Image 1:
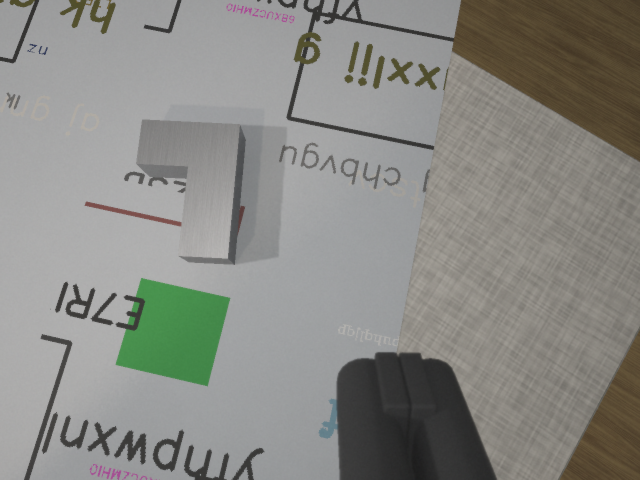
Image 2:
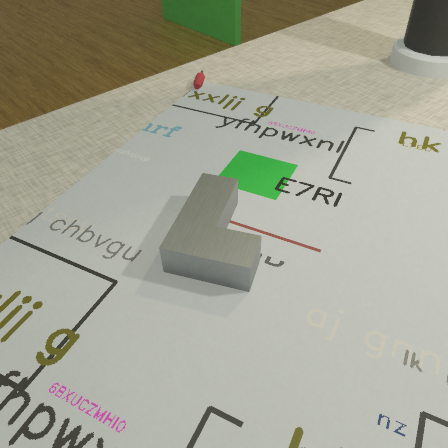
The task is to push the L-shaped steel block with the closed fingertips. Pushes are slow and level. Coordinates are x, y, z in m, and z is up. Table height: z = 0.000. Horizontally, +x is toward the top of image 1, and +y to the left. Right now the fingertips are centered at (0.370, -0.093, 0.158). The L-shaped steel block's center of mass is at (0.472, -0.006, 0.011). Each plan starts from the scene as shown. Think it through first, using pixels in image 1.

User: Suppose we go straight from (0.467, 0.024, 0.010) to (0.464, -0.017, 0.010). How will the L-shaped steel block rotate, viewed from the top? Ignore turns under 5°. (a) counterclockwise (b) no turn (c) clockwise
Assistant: Center of mass: (202, 181)
Path: (150, 191) to (220, 194)
Looking along the push, its line passes 0.007 m right of the center of mass.
Pushing on the right turns it counterclockwise.
Answer: a

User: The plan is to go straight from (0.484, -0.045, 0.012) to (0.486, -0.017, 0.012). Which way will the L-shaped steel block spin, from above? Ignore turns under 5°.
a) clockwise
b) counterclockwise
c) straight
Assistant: Center of mass: (202, 181)
Path: (268, 161) to (221, 159)
Looking along the push, its line passes 0.014 m right of the center of mass.
Pushing on the right turns it counterclockwise.
Answer: b

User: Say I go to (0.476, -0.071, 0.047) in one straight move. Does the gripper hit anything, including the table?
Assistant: Path of the gripper's tip: (394, 388) to (311, 152)
Height above the table: 0.158 m to 0.047 m
Nothing is in the way.
Answer: No

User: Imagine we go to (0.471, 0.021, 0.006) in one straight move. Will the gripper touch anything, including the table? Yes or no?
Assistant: Path of the gripper's tip: (394, 388) to (158, 186)
Height above the table: 0.158 m to 0.006 m
After 0.184 m, a finger hits the L-shaped steel block at (182, 217).
Answer: Yes
